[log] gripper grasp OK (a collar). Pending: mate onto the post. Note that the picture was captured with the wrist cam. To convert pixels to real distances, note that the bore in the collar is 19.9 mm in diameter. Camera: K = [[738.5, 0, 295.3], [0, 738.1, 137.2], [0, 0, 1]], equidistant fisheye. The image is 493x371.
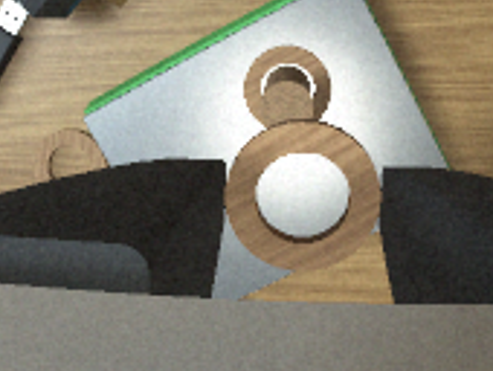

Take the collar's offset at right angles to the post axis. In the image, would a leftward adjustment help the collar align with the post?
Yes
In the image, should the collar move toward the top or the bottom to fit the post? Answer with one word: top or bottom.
top
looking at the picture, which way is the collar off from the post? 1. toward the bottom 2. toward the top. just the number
1
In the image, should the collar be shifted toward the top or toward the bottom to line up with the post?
Toward the top
